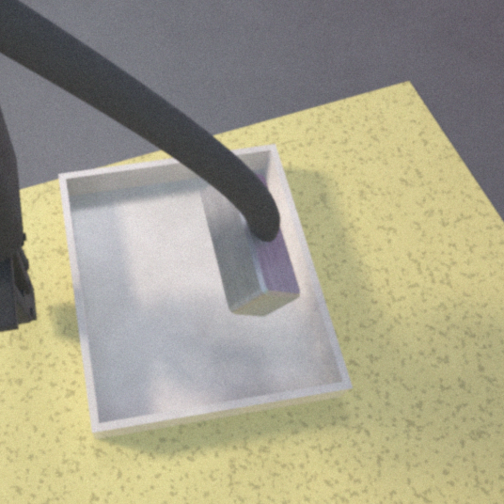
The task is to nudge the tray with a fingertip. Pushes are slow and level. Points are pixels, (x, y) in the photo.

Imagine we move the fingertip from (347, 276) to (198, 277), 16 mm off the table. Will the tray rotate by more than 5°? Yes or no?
No
